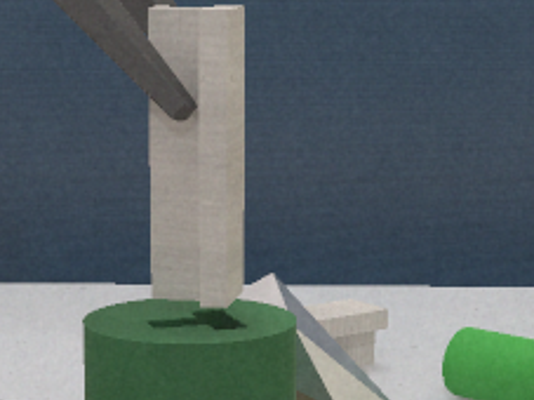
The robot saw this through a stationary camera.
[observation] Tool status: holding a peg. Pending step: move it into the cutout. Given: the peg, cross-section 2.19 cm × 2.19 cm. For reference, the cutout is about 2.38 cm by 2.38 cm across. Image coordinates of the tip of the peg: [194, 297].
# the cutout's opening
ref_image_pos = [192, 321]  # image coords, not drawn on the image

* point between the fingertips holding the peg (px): [207, 110]
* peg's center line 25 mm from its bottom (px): [194, 203]
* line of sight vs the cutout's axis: 77°
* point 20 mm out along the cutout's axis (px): [192, 247]
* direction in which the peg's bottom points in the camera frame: [0.00, 0.95, 0.32]
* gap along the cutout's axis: 7.0 mm
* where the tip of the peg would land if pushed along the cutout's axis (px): [195, 323]

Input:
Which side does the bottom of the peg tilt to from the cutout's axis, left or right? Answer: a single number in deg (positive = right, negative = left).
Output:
0

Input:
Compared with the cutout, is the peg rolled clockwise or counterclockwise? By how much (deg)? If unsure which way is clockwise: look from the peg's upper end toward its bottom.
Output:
30° clockwise

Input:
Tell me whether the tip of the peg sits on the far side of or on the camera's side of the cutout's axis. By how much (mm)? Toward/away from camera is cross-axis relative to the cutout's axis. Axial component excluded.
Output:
Unclear from this view: somewhere between 9.0 mm to the camera's side and 3.0 mm to the far side. I'd look again from closer, or from another side.
